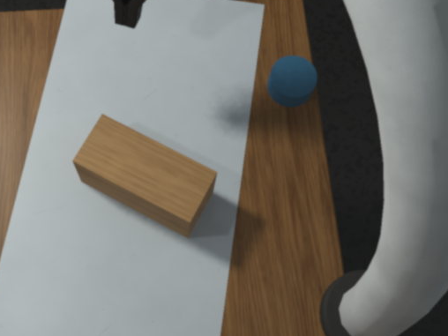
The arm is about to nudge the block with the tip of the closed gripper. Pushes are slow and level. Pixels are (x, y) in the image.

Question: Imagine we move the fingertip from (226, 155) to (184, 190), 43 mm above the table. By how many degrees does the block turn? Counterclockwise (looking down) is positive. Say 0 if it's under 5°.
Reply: -23
